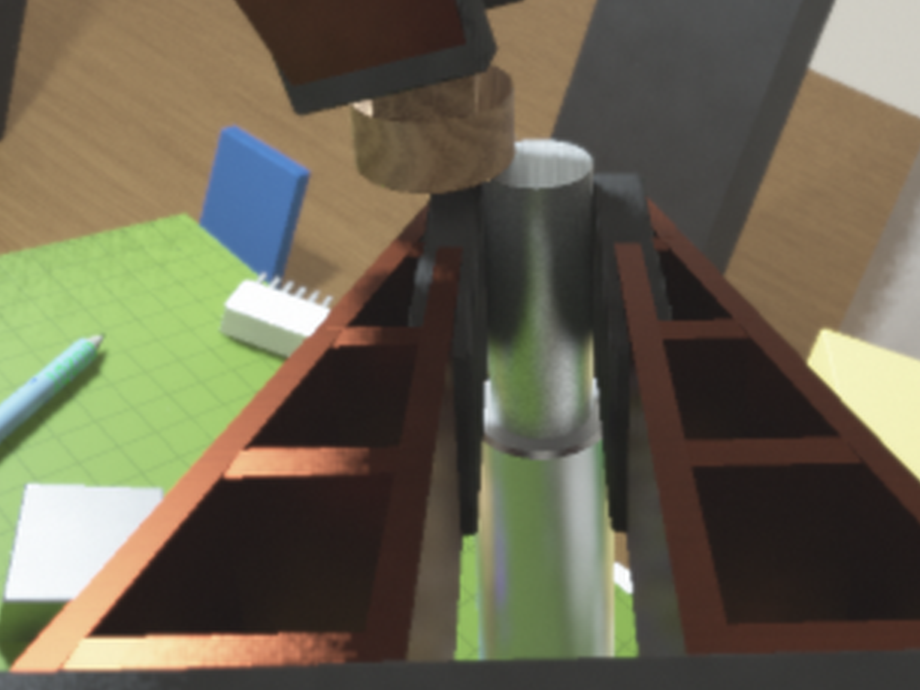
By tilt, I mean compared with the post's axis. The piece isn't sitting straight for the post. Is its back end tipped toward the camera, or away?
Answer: Toward
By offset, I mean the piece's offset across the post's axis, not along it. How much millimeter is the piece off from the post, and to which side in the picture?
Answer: 11.3 mm to the left
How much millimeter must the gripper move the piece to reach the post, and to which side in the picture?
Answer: 11.3 mm to the right
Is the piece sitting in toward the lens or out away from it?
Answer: out
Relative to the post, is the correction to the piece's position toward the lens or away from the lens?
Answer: Toward the lens
